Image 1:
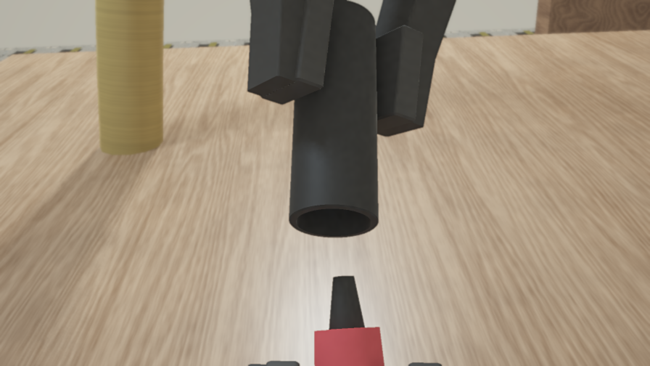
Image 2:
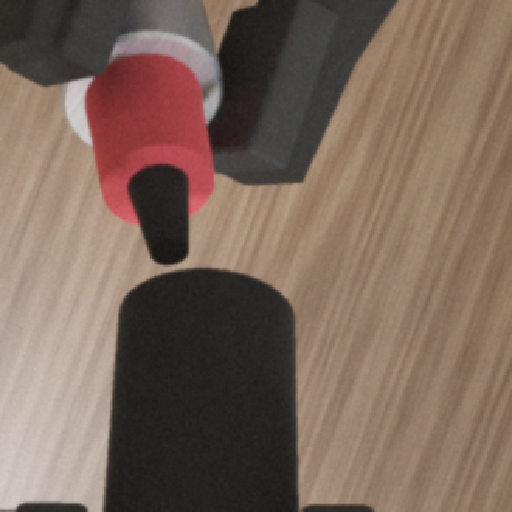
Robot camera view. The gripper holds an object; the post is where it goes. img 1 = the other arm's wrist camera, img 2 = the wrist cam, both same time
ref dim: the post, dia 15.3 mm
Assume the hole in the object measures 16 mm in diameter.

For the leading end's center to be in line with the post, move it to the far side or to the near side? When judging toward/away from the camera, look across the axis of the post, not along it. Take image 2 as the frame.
Far side
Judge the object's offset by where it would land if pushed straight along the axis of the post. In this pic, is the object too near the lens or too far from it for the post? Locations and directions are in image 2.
Too near
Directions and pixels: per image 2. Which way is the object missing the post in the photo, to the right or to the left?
It's missing it to the right.
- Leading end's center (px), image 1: [333, 223]
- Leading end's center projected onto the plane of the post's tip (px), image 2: [192, 242]
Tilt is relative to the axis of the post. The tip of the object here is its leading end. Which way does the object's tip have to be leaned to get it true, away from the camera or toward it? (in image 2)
Away
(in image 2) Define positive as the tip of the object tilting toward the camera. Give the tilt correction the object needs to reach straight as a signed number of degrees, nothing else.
-6
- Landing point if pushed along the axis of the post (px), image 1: [337, 275]
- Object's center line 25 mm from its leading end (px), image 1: [335, 120]
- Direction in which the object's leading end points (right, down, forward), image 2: [0.07, -0.75, 0.66]
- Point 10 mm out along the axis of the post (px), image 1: [340, 230]
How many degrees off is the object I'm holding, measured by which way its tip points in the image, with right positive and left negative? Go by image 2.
11°
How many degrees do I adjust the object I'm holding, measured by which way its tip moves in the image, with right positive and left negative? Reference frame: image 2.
-11°
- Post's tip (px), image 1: [343, 276]
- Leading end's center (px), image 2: [206, 317]
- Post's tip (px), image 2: [169, 252]
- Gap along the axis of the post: 11.2 mm
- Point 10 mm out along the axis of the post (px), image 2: [181, 319]
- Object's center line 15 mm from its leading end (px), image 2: [202, 442]
